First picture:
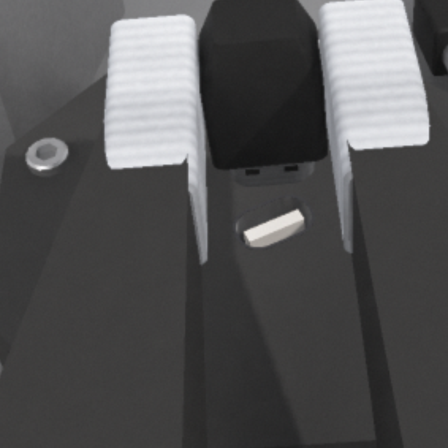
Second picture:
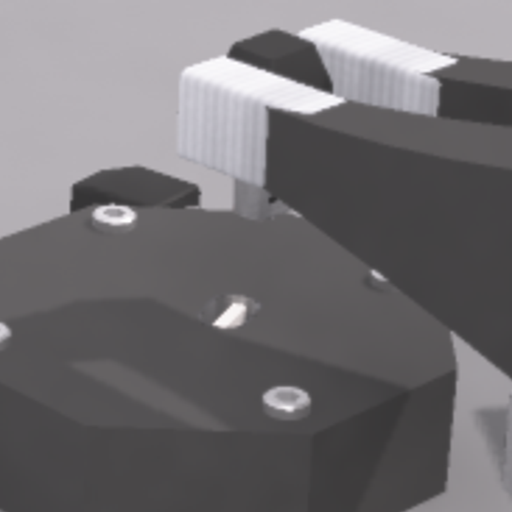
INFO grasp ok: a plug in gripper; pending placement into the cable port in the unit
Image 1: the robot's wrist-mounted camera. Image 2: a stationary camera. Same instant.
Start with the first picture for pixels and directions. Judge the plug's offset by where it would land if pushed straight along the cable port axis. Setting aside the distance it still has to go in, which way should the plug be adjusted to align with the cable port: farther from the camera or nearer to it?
Farther

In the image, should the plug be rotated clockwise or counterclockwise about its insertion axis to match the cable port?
counterclockwise

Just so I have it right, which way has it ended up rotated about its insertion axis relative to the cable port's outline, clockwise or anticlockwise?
Clockwise
